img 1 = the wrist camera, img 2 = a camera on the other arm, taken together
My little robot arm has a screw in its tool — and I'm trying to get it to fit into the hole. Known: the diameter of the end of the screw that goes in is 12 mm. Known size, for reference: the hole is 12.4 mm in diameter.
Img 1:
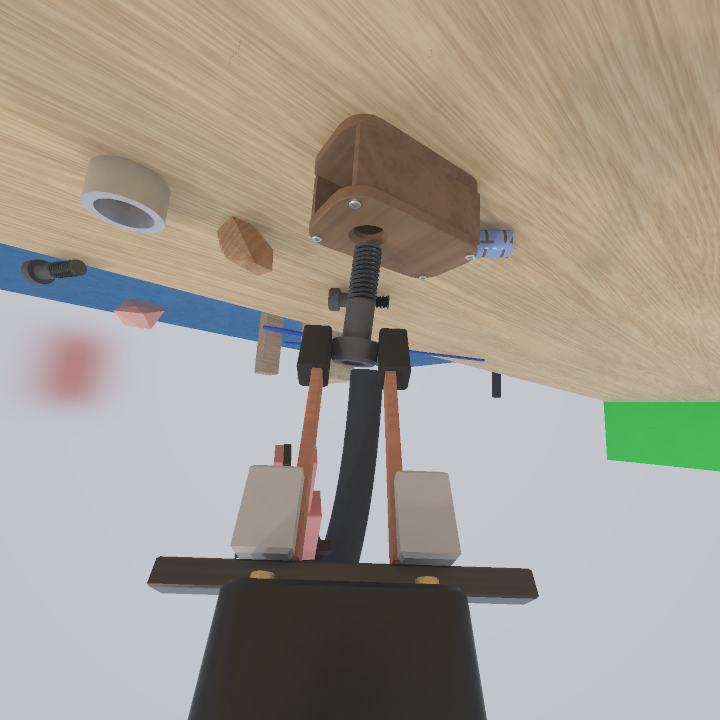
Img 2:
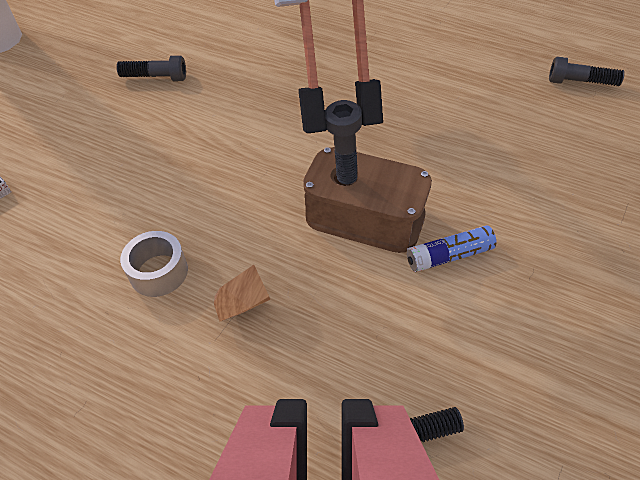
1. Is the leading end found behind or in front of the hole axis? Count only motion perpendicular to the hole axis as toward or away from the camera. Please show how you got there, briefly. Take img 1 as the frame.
Img 1: leading end at [368, 248], hole at [368, 236]
Img 2: leading end at [347, 177], hole at [344, 175]
Let g be the gap along the axis, d the offset away from img 1's camera, and s the offset to the right in img 1
s ≈ 0.4 mm
In img 1 it looks 5.0 mm out along the axis: 0.87 g + 0.49 d = 5.0
In img 2 it looks -0.9 mm out along the axis: 0.69 g - 0.7 d + 0.18 s = -0.9
Solving: g = 3.2 mm, d = 4.5 mm
Final answer: behind
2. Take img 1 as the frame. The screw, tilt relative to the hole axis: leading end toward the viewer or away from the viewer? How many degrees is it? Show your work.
Leading end at [368, 248]
30 mm back along its center line: [359, 317]
If it were straight, that would be at [364, 317]
The difference has a component of 0.2 px away from the viewer
At about 0.73 px/mm, that's 0.2 / 0.73 = 0.3 mm
Its back end leans asin(0.3 / 30) = 1° that way, so its leading end points toward the viewer
Final answer: toward, 1 degree
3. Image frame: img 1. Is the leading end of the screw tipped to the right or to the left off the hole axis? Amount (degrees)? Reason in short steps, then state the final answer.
Leading end at [368, 248]
30 mm back along its center line: [359, 317]
If it were straight, that would be at [364, 317]
The difference has a component of 4.9 px to the left
At about 2.48 px/mm, that's 4.9 / 2.48 = 2.0 mm
Its back end leans asin(2.0 / 30) = 4° that way, so its leading end points to the right
Final answer: right, 4 degrees
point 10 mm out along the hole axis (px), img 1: [366, 259]
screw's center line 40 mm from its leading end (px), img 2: [343, 124]
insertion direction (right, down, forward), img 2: [0.02, 0.60, 0.80]
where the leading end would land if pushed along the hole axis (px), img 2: [347, 180]
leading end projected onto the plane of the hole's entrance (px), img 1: [368, 241]
